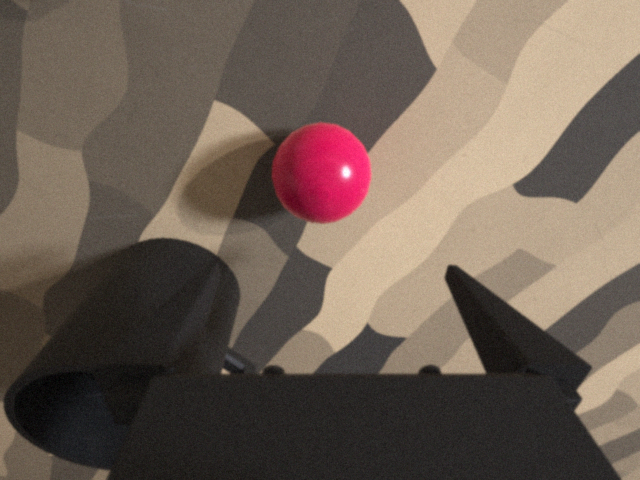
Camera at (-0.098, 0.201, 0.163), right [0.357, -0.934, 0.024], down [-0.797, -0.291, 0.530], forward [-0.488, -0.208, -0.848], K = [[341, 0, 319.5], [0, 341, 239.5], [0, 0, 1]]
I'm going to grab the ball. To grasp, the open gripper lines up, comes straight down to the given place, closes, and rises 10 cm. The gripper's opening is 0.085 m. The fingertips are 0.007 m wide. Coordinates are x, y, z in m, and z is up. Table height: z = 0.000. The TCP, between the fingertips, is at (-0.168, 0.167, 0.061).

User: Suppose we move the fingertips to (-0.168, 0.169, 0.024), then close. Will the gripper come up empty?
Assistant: Yes.

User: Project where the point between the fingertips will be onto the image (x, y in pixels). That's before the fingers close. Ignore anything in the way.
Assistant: (323, 219)

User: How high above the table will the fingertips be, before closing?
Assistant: 0.024 m
